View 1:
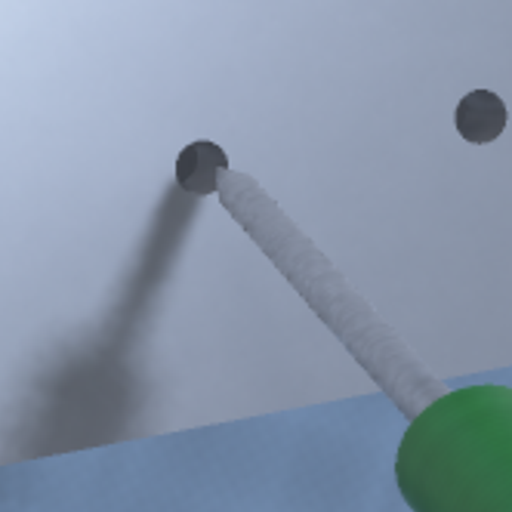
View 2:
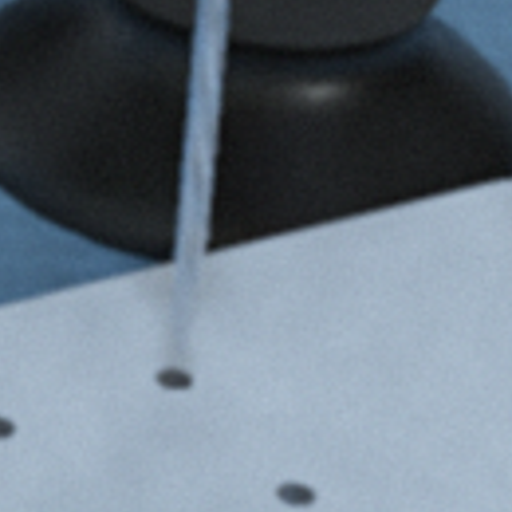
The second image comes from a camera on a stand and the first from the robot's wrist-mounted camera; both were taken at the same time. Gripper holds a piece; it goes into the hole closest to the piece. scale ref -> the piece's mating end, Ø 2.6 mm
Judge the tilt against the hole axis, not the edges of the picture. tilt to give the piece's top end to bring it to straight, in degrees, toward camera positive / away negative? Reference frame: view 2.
+14°
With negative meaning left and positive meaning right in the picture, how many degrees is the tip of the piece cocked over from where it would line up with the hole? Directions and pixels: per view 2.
3°
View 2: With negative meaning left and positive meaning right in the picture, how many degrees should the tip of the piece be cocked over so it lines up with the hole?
-3°
